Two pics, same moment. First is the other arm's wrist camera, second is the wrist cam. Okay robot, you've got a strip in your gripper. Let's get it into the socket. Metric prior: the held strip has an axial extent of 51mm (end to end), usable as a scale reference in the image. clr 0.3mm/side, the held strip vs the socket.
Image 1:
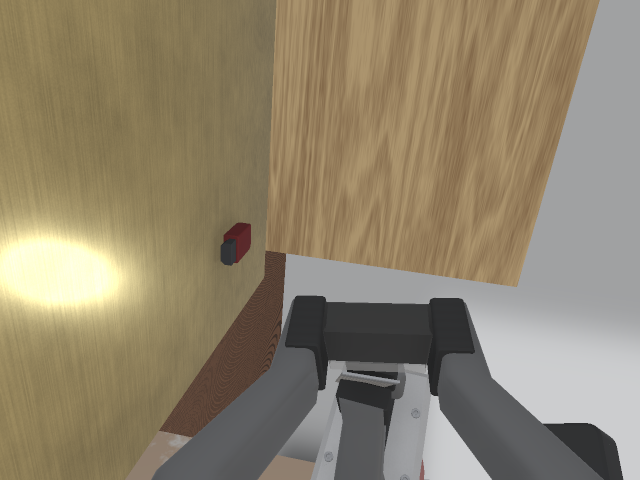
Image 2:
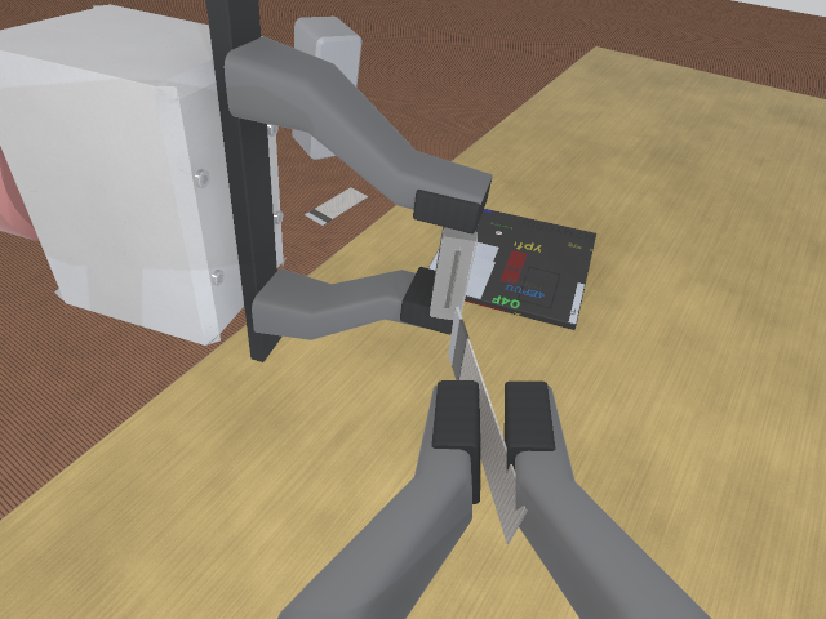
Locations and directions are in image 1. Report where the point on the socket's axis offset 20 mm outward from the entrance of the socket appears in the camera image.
(377, 383)
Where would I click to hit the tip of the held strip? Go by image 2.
(453, 331)
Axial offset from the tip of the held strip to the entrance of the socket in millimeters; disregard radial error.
19 mm
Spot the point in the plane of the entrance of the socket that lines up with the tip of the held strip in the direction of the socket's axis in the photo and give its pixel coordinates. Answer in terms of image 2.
(456, 287)
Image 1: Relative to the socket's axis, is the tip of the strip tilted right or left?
Right
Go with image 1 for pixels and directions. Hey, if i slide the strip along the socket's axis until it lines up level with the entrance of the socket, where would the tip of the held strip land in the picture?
(370, 351)
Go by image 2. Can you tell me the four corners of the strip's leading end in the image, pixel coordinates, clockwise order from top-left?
(455, 307), (458, 306), (450, 353), (448, 354)
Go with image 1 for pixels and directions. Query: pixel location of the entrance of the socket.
(376, 356)
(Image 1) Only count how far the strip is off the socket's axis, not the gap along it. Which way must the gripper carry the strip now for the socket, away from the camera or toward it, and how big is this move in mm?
Toward the camera, 2 mm.
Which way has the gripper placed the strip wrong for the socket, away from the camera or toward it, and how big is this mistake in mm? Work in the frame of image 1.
Away from the camera, 2 mm.
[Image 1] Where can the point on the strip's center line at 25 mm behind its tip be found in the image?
(363, 381)
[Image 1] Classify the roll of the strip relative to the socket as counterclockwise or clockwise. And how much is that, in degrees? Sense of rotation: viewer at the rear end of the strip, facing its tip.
Counterclockwise, 4°
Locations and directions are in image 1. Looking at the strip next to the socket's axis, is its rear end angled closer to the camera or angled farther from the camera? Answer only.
Farther
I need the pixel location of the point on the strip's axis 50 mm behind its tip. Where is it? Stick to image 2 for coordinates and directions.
(515, 525)
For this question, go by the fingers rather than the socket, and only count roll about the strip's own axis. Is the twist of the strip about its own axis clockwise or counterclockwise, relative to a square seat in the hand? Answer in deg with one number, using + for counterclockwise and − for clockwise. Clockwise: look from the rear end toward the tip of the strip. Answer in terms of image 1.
-10
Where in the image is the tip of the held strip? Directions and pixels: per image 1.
(371, 377)
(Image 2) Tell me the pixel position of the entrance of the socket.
(452, 281)
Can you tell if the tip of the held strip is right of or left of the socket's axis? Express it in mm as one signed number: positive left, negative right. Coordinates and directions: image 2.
-1
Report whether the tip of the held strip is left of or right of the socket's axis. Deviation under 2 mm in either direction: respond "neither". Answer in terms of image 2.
neither
